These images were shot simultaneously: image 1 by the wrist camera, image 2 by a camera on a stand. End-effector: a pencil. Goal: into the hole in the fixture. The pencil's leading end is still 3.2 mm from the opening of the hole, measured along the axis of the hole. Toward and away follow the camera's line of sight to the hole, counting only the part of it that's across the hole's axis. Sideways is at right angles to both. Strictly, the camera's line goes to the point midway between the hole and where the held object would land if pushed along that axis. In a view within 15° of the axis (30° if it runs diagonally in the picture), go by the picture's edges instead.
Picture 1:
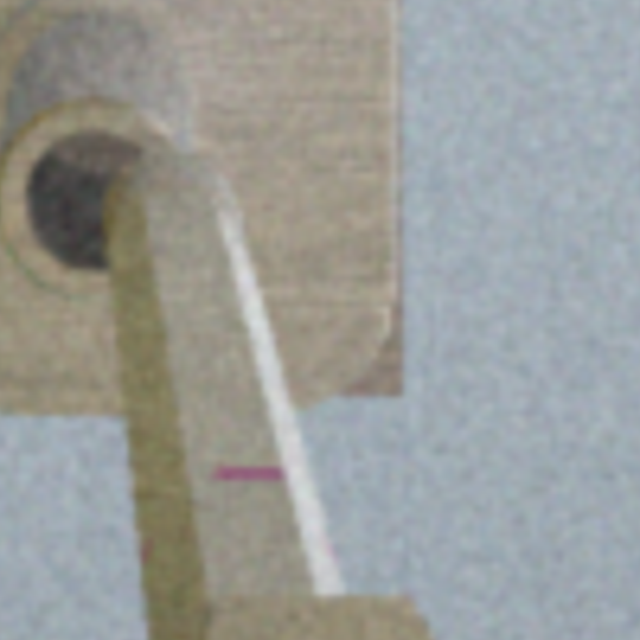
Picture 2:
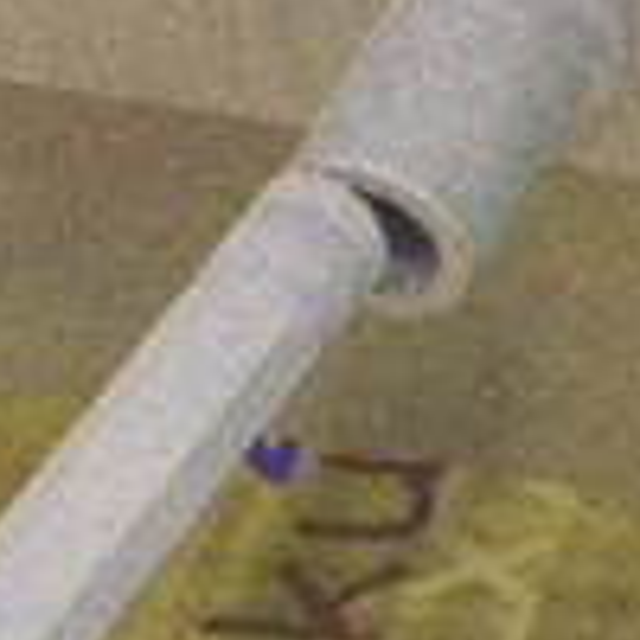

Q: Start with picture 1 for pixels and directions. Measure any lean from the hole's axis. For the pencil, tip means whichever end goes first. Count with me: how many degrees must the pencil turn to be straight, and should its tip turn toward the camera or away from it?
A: 5 degrees, toward the camera.

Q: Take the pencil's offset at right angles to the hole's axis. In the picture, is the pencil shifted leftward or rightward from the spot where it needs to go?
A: It's shifted rightward.

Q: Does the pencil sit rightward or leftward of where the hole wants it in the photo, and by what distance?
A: Rightward, 5.0 mm

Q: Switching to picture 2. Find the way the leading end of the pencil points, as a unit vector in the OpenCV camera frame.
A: [0.37, -0.66, 0.66]

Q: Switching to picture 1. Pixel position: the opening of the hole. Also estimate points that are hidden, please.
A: [95, 201]

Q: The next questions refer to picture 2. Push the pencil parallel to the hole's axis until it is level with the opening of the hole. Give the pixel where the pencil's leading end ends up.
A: [353, 185]

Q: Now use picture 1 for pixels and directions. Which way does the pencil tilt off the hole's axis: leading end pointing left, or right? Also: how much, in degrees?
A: 2 degrees left

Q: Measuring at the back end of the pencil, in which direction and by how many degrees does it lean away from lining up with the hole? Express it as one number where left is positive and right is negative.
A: -2°

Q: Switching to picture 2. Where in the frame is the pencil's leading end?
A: [332, 219]

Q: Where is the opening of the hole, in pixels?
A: [371, 243]

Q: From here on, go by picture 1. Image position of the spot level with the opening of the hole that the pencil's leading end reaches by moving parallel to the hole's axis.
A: [169, 199]

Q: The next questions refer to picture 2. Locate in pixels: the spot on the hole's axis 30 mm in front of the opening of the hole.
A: [171, 585]

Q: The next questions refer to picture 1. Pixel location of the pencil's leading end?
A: [169, 215]

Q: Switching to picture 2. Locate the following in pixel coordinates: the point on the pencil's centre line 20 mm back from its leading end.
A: [167, 429]

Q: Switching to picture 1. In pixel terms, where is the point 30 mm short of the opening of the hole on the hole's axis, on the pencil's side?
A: [83, 378]
